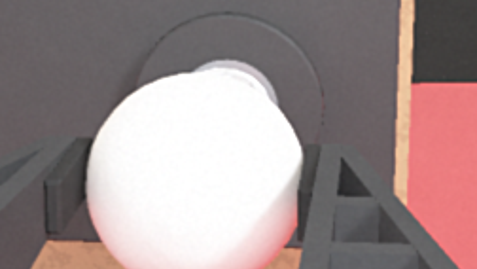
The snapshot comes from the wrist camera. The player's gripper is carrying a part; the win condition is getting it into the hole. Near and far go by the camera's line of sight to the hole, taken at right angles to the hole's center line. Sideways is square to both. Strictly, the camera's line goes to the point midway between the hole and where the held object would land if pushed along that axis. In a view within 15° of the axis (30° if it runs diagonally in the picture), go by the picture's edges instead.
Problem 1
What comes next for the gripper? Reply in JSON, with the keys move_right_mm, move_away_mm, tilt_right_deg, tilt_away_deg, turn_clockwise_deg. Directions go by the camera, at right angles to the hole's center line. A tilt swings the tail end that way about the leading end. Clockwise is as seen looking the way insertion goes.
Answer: {"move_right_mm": 0.0, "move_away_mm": 0.1, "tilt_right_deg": 0, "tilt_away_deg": 0, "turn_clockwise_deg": 0}

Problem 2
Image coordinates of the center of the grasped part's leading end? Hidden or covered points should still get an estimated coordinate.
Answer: (225, 114)

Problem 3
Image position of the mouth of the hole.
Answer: (227, 109)

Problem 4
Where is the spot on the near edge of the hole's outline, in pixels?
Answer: (246, 64)

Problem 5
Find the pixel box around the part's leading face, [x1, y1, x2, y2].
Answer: [178, 68, 272, 159]

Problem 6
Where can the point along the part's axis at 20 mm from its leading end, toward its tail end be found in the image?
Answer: (207, 156)

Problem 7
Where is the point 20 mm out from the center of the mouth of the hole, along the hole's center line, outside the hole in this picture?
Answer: (209, 151)

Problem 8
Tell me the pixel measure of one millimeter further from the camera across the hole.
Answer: 6.8

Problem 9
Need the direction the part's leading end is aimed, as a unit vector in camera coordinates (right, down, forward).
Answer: [0.01, -0.21, 0.98]

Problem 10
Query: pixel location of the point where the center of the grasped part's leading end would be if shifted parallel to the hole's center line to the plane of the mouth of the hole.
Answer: (227, 109)

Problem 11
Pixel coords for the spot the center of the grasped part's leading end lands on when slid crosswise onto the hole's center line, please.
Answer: (224, 115)
